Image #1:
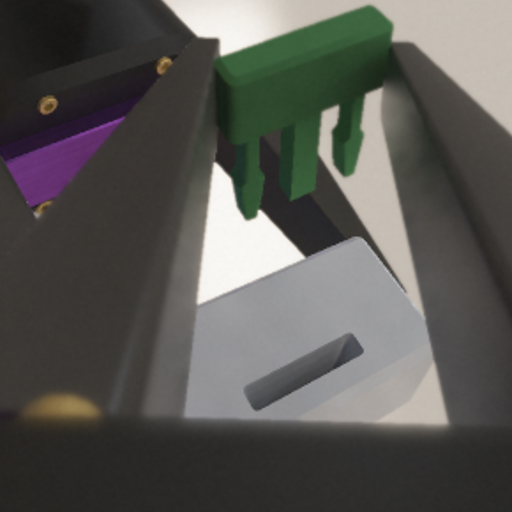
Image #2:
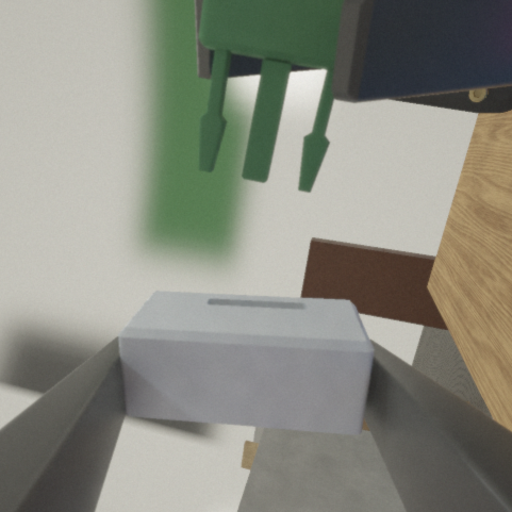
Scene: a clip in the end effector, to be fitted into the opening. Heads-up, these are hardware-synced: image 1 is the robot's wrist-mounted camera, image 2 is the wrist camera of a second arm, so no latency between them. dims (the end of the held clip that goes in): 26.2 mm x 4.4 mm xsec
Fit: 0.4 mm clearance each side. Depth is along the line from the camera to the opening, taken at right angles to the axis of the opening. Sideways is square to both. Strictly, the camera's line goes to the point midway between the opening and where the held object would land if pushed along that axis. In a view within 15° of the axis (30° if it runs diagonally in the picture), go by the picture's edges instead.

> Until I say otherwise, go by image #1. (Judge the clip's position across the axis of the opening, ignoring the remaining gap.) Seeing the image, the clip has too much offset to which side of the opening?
The left

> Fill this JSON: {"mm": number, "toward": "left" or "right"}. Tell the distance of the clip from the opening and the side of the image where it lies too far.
{"mm": 14, "toward": "left"}

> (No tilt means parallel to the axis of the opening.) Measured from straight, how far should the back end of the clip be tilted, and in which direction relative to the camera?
6°, away from the camera

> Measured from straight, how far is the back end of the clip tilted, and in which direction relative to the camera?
6°, toward the camera

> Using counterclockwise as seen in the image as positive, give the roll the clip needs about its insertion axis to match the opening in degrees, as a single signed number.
2

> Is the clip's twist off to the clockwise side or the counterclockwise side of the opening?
clockwise

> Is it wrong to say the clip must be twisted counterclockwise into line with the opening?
No

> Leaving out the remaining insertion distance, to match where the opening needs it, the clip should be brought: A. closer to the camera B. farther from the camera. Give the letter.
A

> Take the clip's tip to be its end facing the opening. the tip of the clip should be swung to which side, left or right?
left

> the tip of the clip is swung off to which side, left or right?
right

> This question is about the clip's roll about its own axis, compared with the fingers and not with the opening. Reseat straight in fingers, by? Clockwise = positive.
+30°

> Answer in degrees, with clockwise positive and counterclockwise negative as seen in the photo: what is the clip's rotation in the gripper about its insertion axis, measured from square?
-30°

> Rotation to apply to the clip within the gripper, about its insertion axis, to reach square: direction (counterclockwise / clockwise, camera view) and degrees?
clockwise, 30°
